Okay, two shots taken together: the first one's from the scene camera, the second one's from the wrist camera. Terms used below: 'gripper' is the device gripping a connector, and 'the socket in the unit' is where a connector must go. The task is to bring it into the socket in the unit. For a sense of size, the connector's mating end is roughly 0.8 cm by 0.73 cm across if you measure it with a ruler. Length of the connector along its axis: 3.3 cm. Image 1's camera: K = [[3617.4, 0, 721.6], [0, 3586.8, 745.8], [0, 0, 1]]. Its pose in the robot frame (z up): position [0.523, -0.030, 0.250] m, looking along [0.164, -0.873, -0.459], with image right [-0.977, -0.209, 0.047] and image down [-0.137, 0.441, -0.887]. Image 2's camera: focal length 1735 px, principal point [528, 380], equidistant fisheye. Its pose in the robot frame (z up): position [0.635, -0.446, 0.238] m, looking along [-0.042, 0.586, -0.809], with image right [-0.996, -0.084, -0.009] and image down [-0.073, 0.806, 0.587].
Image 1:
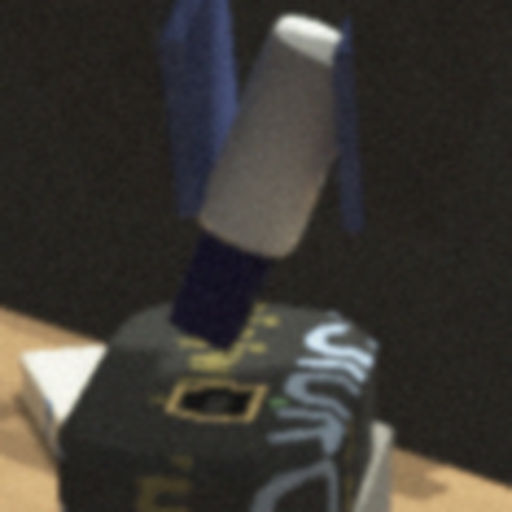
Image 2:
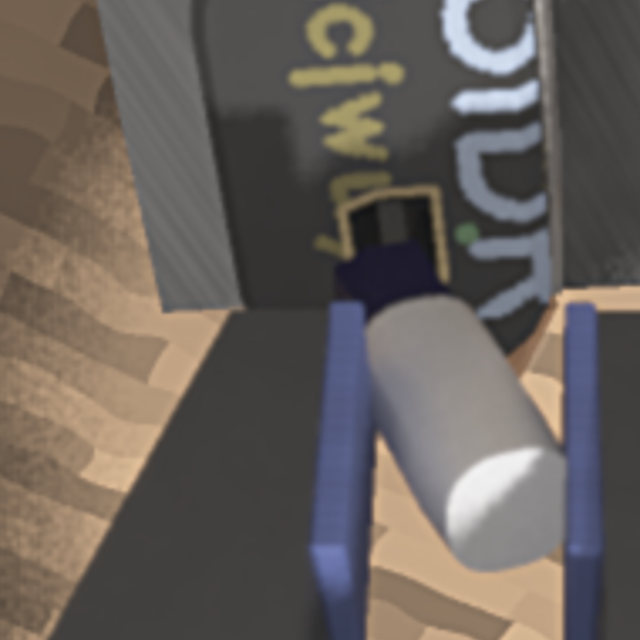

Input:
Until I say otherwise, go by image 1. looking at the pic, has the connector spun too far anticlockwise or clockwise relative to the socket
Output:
clockwise
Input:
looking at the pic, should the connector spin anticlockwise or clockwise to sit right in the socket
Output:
anticlockwise
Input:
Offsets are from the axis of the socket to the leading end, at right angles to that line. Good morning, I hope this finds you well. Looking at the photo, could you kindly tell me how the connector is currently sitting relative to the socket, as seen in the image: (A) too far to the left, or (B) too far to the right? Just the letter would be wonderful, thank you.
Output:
A
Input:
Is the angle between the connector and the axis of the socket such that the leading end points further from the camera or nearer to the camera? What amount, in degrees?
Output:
Further, 3°
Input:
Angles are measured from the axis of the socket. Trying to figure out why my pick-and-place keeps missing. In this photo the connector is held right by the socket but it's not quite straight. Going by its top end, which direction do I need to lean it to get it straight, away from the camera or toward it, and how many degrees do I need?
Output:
Away from the camera, 3°
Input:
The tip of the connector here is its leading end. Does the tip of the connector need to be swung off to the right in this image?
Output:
Yes.
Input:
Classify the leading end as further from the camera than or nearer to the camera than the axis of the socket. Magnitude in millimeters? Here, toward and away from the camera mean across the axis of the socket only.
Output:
Further, 0.2 mm
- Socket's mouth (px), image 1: [215, 401]
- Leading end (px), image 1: [204, 329]
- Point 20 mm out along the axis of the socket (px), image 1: [211, 220]
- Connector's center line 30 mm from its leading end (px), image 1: [309, 74]
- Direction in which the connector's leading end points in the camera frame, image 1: [-0.41, 0.81, 0.42]
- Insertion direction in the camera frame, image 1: [-0.05, 0.89, 0.46]
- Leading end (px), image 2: [375, 286]
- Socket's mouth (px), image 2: [392, 236]
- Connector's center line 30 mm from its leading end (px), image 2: [495, 484]
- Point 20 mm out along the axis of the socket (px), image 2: [374, 367]
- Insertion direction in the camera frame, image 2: [0.01, -0.59, 0.81]
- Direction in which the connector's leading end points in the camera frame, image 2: [-0.36, -0.52, 0.78]
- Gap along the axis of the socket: 8.0 mm
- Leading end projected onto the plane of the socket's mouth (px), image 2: [382, 237]
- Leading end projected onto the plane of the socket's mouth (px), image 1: [206, 401]
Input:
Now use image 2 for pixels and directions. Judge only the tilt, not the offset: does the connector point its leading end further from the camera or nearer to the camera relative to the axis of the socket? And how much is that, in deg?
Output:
Further, 6°
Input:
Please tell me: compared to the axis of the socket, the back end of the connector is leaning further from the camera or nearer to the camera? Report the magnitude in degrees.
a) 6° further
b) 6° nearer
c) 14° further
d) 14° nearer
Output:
b
